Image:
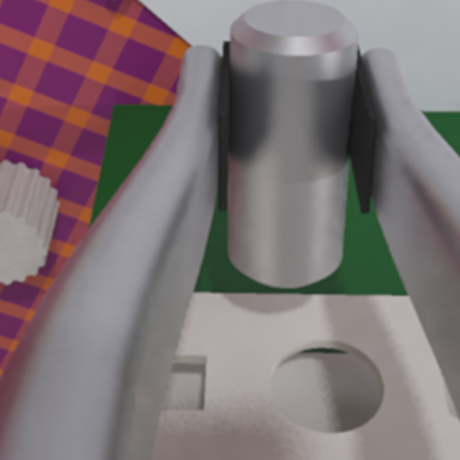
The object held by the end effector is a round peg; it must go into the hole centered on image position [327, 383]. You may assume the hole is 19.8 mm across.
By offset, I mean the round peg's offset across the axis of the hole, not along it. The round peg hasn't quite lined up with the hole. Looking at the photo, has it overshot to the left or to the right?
It has overshot to the left.
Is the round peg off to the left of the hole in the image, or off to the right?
It's off to the left.
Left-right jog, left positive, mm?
-9 mm
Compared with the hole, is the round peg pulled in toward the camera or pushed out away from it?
Pushed out
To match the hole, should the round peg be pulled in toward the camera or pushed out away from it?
Pulled in
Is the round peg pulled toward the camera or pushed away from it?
pushed
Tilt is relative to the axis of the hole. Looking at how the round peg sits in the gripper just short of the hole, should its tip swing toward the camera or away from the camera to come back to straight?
Its tip should swing 9.2° away from the camera.
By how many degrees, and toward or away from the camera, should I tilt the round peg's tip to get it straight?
9.2 degrees, away from the camera.
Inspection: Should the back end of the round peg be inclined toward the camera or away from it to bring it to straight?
The back end should be inclined 9.2° toward the camera.
